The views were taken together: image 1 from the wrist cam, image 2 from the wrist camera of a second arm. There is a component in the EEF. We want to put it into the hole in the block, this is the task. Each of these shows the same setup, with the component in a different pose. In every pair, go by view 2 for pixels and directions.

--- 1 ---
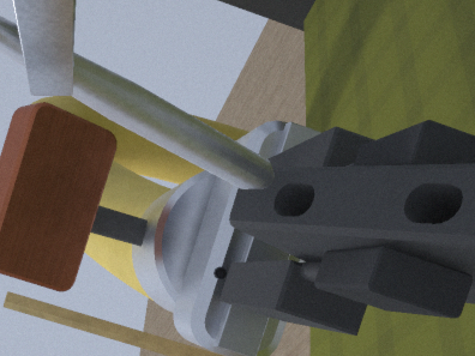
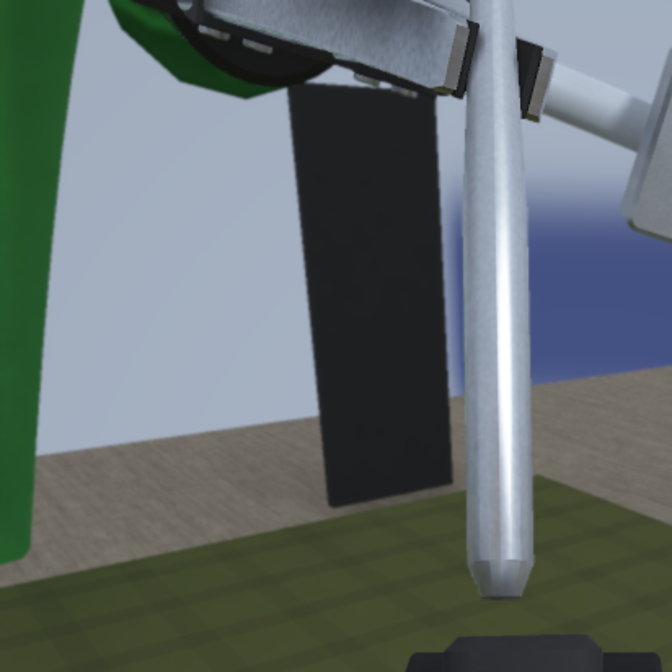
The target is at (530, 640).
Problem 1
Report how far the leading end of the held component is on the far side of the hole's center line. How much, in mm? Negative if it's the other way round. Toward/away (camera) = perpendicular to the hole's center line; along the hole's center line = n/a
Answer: -7.1

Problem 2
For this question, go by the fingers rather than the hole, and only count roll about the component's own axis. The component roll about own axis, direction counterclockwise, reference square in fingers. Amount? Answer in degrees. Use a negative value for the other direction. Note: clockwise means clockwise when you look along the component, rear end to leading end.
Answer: -26.6

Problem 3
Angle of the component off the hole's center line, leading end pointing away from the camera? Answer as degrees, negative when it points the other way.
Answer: 0.0

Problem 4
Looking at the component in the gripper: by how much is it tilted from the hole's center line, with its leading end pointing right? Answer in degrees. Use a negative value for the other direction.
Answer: 0.0

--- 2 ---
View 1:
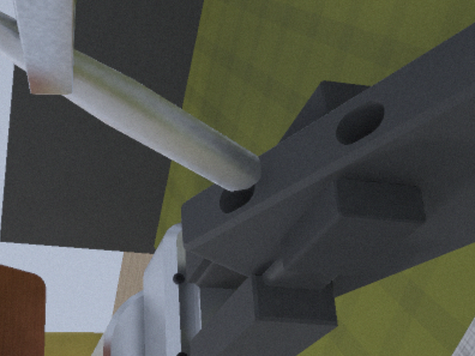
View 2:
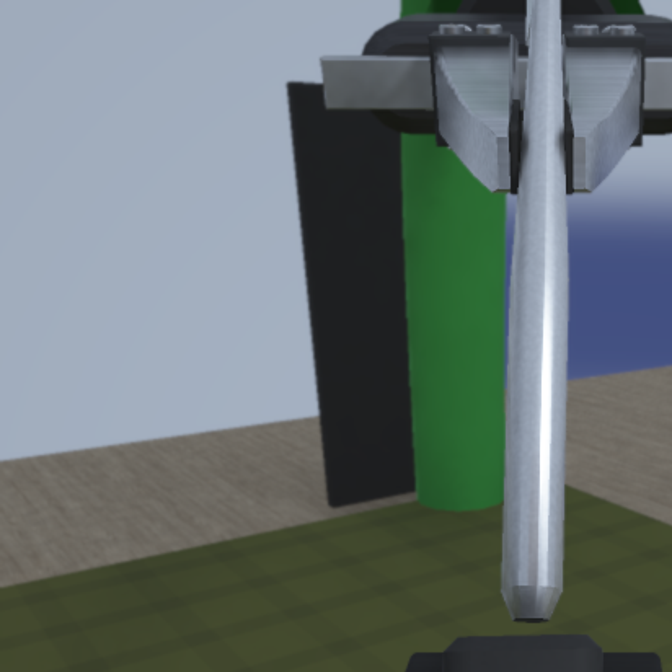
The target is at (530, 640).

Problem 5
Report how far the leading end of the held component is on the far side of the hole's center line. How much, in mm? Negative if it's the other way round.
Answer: 7.3

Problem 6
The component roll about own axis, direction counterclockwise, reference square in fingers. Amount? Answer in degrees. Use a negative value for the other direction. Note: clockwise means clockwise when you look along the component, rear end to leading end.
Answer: 8.5

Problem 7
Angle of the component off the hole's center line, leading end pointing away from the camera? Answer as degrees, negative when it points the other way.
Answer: -2.9

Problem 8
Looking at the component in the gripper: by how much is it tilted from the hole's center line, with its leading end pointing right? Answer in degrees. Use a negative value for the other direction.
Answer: -2.4

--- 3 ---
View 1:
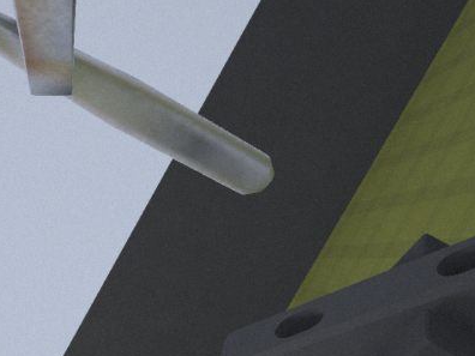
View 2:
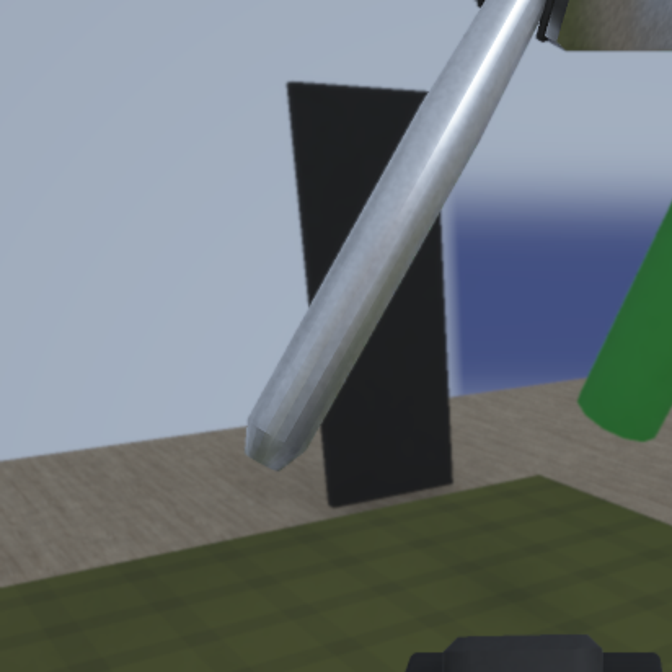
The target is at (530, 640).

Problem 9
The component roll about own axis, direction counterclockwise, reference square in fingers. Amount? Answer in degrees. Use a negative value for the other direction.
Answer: 23.7

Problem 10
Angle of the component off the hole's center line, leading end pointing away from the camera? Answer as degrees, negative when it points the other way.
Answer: 17.1

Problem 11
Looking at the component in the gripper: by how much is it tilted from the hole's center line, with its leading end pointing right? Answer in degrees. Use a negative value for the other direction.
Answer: -29.4

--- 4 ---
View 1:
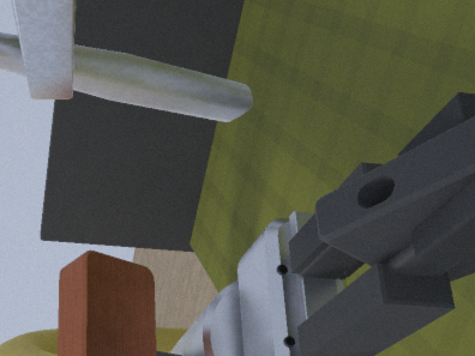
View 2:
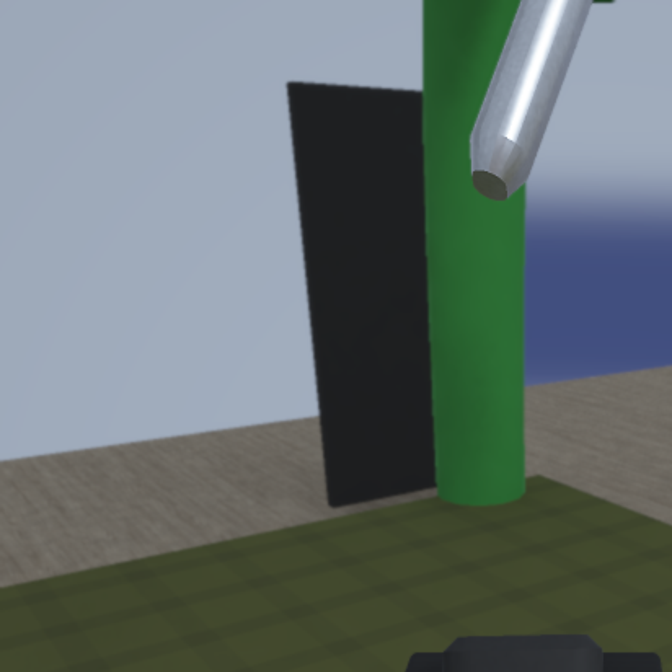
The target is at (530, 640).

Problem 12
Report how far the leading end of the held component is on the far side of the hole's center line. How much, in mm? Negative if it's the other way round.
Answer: -1.8

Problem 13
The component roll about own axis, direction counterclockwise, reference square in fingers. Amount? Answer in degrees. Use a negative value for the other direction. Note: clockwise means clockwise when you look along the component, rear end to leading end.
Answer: 0.2

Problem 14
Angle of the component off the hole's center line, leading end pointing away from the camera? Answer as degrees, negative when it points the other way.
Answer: -0.2

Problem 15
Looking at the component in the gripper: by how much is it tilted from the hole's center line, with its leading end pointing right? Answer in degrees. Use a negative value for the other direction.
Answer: -20.1
